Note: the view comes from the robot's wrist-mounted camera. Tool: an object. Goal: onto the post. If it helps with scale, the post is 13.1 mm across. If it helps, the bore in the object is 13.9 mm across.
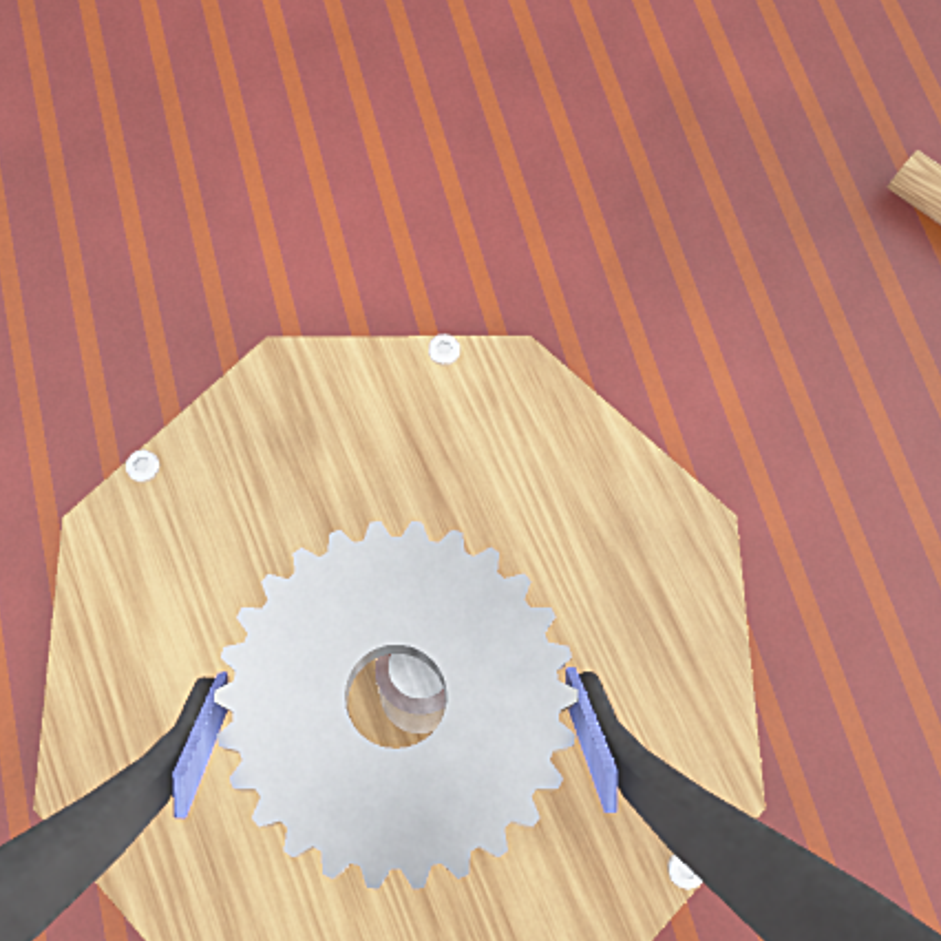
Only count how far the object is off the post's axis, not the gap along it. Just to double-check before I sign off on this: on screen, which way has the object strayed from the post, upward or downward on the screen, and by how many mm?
Downward, 5.1 mm
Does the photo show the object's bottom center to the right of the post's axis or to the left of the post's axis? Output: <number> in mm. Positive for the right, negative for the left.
-3.3
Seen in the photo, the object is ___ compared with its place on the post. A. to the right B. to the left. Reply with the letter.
B
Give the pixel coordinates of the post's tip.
(420,666)
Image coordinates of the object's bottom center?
(396,702)
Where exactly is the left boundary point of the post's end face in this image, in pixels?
(388,666)
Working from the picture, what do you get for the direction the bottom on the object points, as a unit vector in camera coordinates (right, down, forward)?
[0.01, 0.33, 0.94]
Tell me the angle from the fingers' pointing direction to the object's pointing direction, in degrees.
28.7
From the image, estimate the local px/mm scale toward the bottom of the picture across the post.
7.0
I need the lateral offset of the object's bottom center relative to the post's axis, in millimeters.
6.1
